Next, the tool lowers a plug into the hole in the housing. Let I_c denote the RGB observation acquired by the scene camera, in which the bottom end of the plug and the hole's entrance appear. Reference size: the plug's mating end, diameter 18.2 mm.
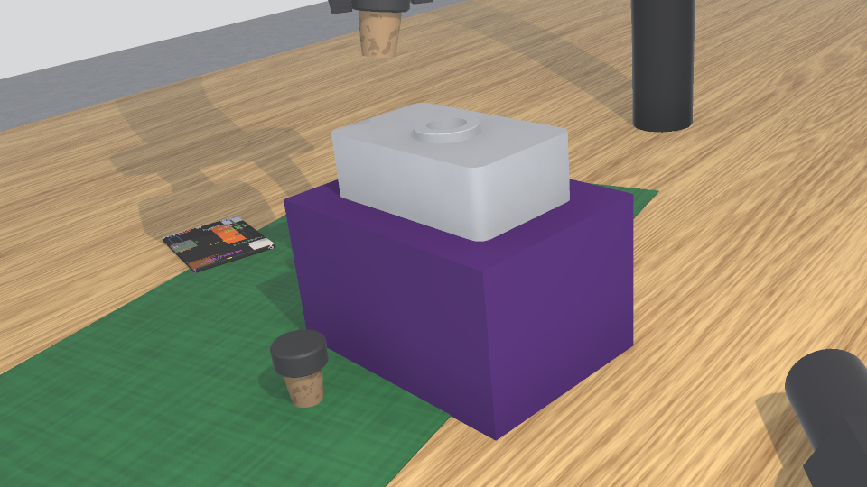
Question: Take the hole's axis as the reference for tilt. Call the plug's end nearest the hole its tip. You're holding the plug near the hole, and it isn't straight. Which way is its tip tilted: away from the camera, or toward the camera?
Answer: toward
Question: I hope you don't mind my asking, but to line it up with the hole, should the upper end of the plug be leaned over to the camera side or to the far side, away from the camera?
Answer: Camera side
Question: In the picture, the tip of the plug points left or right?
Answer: left
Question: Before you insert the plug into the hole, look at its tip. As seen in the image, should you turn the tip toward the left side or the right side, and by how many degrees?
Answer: The right side, 8 degrees
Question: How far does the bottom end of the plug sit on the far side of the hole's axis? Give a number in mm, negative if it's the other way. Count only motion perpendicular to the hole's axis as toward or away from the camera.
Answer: 0.0
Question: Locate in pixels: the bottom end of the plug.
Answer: [378, 55]
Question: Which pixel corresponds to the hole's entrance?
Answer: [446, 123]
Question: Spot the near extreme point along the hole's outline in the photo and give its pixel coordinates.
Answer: [447, 129]
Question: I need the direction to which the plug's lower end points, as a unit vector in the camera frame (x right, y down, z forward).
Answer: [-0.05, 0.95, 0.32]
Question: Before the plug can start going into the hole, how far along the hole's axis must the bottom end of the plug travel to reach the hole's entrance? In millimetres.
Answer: 33.5 mm
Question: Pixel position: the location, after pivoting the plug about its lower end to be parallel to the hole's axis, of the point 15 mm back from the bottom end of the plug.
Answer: [374, 20]
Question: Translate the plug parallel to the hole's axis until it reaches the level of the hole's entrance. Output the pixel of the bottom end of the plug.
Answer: [387, 129]
